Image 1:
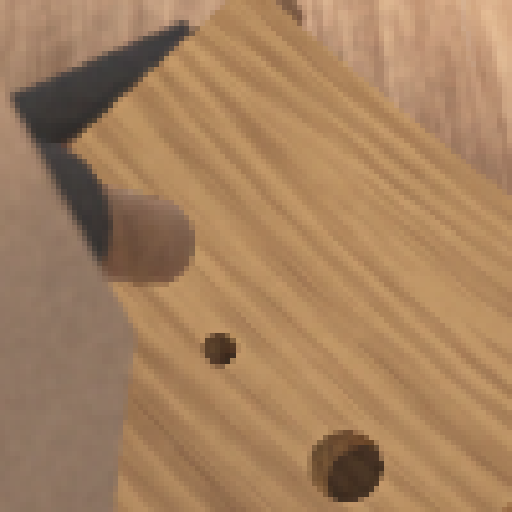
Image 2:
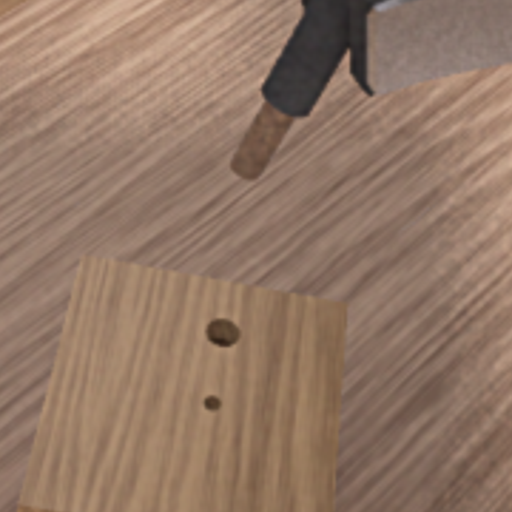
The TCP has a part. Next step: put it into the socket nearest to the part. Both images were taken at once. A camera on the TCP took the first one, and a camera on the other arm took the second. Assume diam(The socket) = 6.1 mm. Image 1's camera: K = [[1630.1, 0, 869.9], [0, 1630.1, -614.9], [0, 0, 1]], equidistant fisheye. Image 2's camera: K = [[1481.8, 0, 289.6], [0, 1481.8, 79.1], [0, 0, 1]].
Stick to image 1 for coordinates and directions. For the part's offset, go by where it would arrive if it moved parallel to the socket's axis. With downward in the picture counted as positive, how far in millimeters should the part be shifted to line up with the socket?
+3.4 mm
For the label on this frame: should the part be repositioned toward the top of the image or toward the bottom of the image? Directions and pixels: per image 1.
Bottom
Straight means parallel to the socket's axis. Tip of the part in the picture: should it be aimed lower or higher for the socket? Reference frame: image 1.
lower
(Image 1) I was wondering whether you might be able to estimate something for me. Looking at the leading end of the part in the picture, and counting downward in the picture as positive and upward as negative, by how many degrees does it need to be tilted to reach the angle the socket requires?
+18.4°
